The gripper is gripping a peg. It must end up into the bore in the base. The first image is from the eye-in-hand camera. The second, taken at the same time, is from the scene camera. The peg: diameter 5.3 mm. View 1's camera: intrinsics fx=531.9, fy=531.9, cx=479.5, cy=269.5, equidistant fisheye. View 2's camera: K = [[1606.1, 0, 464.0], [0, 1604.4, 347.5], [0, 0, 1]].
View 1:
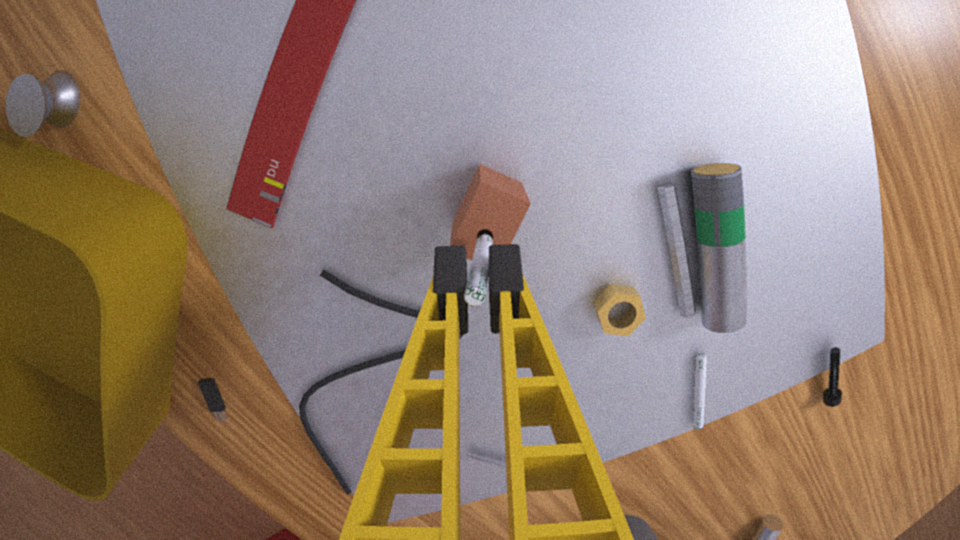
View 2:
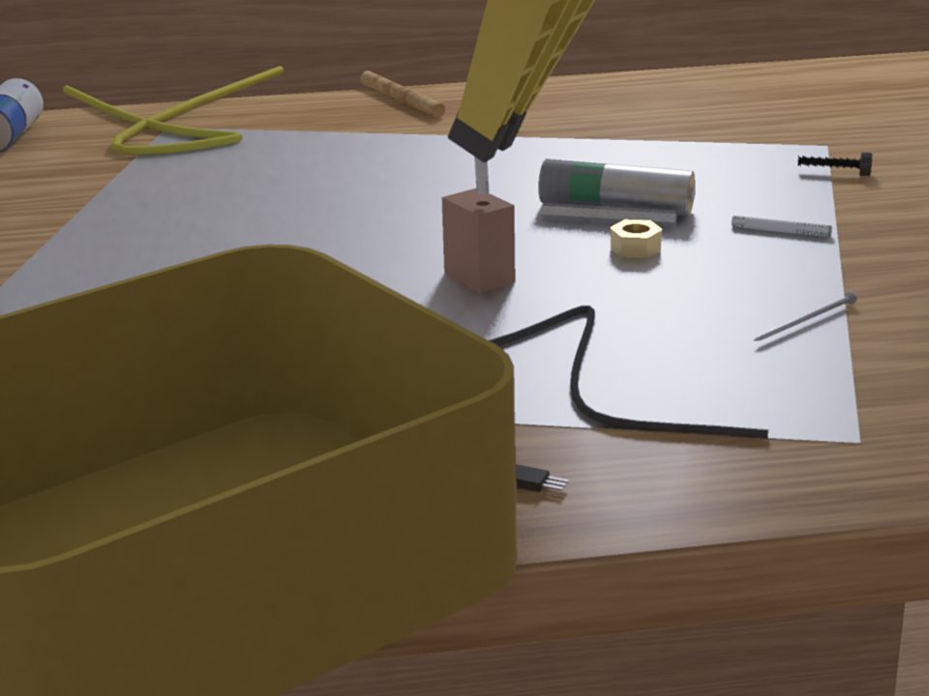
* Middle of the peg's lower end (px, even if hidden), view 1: [485, 241]
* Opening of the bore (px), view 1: [484, 237]
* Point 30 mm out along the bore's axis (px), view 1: [487, 269]
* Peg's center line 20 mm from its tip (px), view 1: [481, 263]
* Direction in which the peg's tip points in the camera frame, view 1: [0.07, -0.37, 0.93]
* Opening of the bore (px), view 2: [483, 203]
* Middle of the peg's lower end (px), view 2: [483, 192]
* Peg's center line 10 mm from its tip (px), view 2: [481, 170]
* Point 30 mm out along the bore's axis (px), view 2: [481, 133]
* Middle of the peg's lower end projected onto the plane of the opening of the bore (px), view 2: [483, 203]
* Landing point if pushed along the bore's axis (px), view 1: [484, 237]
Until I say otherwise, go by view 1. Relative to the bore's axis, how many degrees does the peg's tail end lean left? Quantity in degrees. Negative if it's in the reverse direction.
5
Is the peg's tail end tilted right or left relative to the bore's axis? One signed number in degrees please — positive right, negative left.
-5
